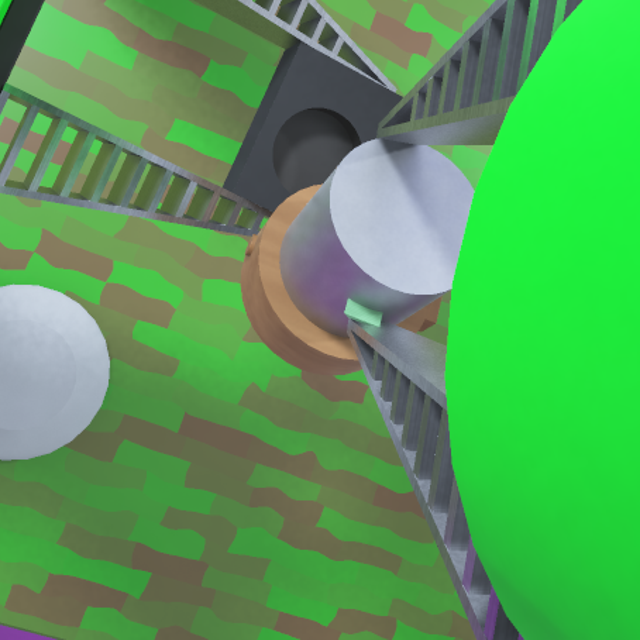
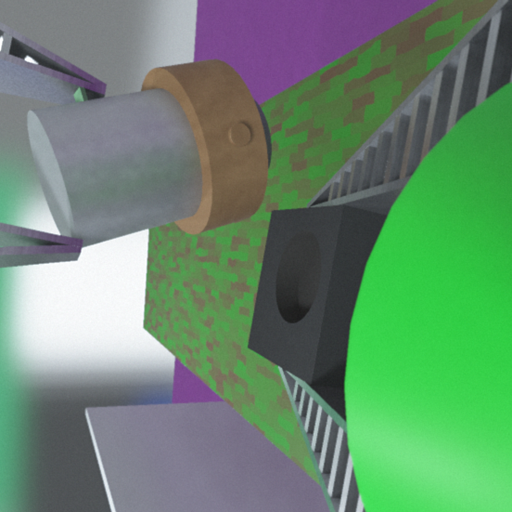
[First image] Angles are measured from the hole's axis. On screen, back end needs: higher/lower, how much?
Lower, 27°
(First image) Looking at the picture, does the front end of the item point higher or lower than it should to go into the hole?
lower
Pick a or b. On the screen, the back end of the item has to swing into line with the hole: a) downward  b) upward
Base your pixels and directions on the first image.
a
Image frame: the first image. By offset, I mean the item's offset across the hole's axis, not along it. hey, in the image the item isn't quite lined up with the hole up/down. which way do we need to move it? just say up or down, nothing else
up
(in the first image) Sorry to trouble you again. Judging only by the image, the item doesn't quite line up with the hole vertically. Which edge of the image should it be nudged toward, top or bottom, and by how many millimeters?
Top, 34 mm
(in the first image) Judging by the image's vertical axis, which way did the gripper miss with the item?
Down
